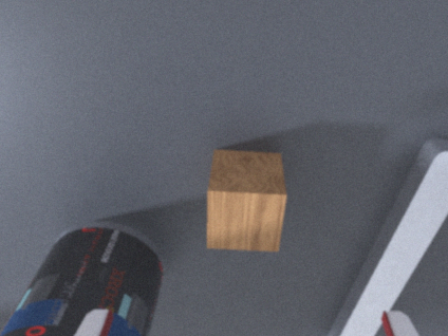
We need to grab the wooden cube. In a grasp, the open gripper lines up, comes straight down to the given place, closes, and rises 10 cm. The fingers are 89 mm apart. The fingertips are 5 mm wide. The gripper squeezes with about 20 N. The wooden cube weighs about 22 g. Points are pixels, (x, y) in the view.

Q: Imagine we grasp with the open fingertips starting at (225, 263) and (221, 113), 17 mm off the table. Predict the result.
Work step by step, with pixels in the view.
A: Way in: clear.
The fingers overlap it by 16 mm from their tips.
Width at the pads: 32 mm
Once gripped, the pads press on it head-on.
Weight: about 22 g
Center of mass: (245, 199), 10 mm horizontally from the middle of where it's gripped
The pads can hold that.
Answer: It's held firmly, and lifts cleanly.
